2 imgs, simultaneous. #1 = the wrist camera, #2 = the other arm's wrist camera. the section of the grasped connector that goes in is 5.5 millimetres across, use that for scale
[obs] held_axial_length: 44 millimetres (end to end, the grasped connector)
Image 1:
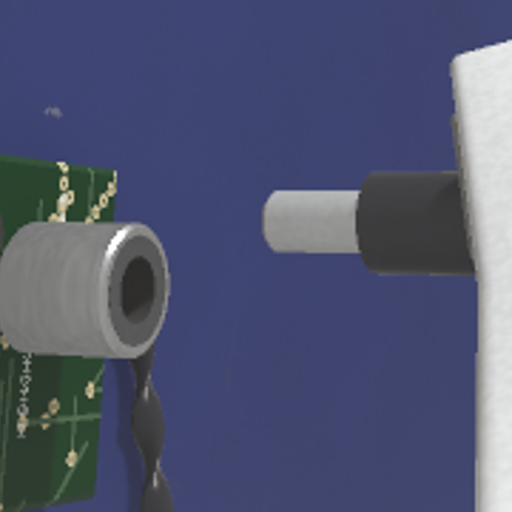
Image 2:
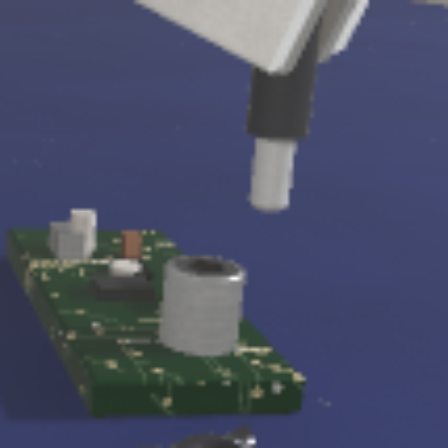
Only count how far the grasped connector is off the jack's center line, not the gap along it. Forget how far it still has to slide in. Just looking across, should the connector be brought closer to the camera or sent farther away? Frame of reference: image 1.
closer
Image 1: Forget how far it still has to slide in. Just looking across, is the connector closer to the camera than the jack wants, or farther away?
farther away
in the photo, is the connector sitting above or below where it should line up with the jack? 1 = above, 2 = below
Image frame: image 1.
1
